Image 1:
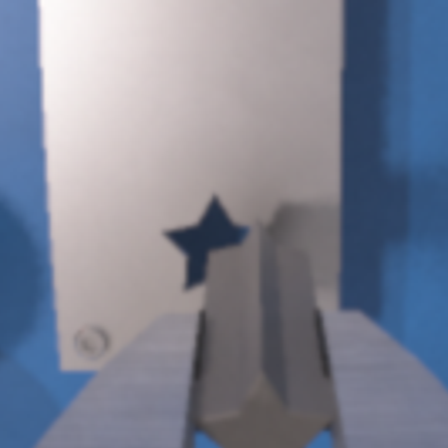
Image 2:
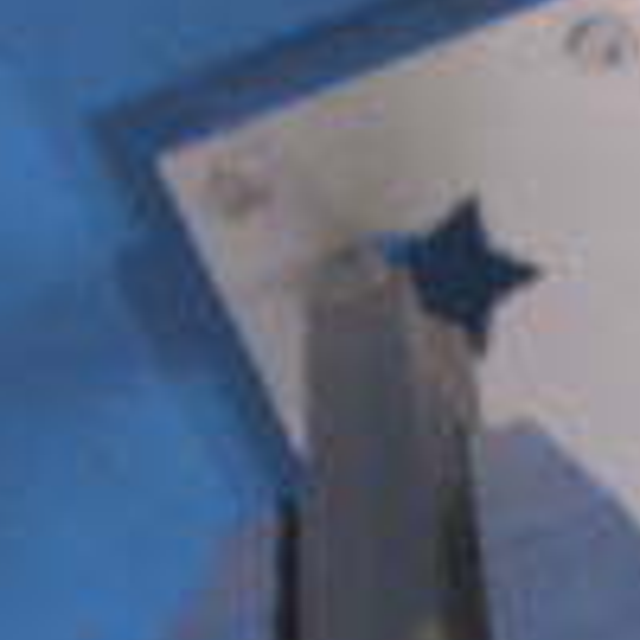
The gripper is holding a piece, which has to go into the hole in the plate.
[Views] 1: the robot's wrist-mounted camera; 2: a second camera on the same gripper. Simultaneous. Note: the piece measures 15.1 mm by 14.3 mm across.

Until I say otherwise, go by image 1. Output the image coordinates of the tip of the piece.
x=258, y=265

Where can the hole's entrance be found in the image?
x=216, y=248

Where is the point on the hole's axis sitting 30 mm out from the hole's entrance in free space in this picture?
x=209, y=315

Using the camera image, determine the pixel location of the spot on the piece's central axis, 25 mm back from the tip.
x=260, y=325

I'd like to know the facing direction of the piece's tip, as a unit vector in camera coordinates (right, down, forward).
[-0.10, -0.20, 0.97]

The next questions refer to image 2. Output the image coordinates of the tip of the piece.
x=381, y=339

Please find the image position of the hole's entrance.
x=449, y=280

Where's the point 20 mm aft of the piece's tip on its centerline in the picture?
x=388, y=443

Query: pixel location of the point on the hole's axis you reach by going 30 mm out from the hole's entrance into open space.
x=470, y=429

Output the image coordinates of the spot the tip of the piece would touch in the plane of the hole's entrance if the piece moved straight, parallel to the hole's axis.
x=379, y=303

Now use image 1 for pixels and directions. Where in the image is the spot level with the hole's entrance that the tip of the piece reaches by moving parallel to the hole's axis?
x=258, y=250

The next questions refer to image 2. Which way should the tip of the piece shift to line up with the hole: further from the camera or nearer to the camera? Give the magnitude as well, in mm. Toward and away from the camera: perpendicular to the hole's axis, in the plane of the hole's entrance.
1.6 mm nearer

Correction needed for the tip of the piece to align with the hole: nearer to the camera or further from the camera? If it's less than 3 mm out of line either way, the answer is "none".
none

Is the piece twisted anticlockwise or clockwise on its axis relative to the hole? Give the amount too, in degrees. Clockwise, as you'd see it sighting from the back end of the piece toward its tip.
0°

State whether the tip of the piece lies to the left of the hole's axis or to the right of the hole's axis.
Left

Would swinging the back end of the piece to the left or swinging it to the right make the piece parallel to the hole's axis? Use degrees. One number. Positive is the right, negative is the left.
0

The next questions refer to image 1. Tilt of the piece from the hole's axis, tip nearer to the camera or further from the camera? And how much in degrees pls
0°

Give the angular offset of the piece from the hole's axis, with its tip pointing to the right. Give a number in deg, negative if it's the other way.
0

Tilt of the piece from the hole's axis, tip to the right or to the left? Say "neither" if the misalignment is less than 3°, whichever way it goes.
neither
